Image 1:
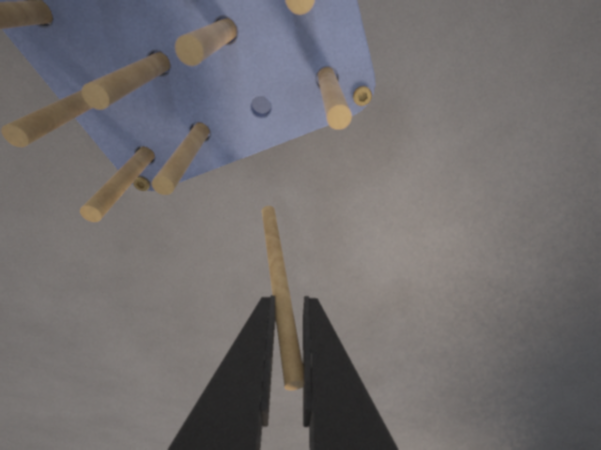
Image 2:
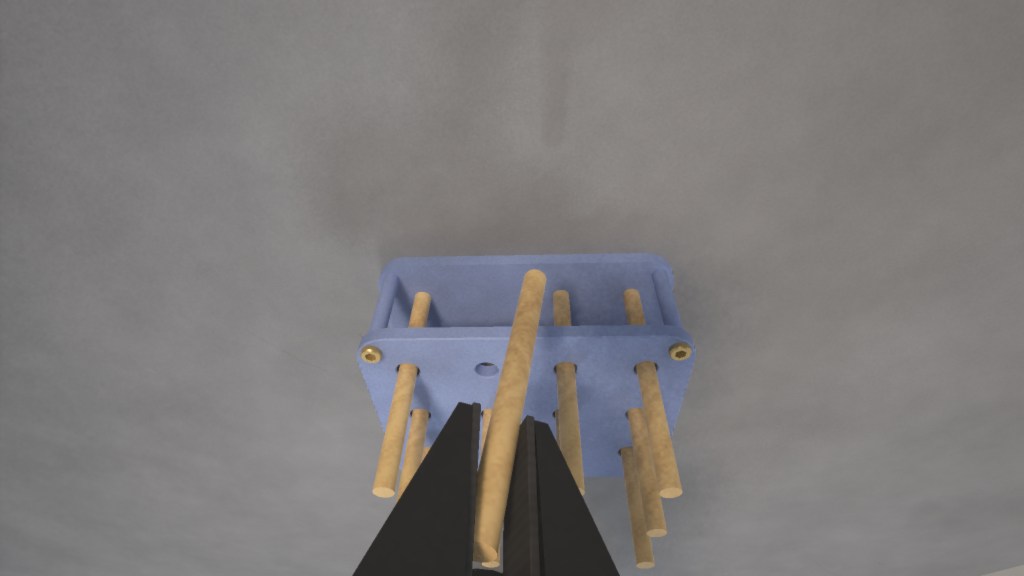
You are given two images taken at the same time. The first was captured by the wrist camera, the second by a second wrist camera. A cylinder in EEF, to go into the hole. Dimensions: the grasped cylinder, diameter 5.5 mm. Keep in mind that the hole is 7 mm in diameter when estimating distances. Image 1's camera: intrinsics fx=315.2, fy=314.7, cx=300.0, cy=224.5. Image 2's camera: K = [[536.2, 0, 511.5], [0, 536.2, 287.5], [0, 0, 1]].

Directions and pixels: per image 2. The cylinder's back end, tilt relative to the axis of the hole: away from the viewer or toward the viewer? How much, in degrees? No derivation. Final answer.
toward, 7.7°
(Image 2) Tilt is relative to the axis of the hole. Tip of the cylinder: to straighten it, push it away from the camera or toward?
Toward
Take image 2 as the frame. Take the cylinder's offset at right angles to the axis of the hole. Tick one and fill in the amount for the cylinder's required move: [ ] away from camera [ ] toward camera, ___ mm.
Away from camera, 39.4 mm
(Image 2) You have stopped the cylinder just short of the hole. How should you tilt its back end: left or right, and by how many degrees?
Right, 7.7°
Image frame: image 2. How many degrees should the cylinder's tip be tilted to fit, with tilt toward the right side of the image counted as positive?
-7.7°
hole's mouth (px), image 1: [260, 107]
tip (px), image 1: [268, 210]
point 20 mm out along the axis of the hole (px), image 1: [253, 127]
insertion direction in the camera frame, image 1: [0.00, -0.60, 0.80]
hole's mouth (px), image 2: [486, 370]
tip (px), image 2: [535, 278]
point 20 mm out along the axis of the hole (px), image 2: [482, 428]
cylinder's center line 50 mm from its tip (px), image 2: [501, 440]
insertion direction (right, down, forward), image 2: [0.02, -0.69, 0.73]
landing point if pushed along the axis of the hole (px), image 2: [535, 274]
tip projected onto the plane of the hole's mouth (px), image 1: [268, 208]
